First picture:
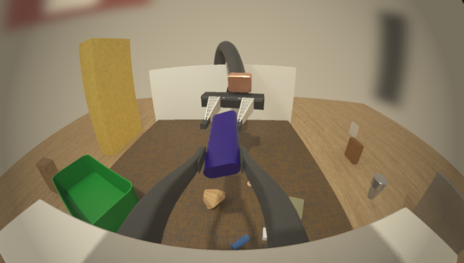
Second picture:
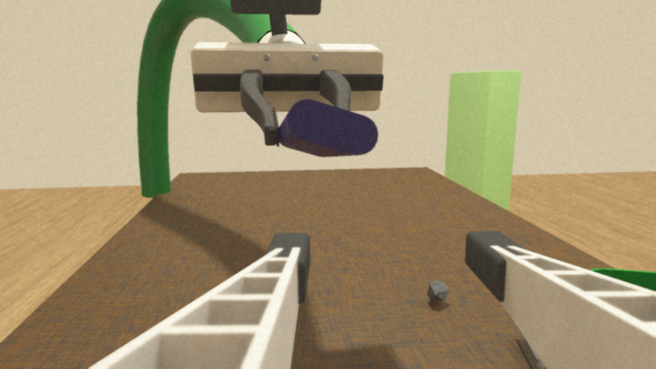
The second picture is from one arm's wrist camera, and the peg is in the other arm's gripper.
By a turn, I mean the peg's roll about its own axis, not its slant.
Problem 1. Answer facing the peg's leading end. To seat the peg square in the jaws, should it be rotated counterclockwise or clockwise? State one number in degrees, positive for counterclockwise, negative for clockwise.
17.1
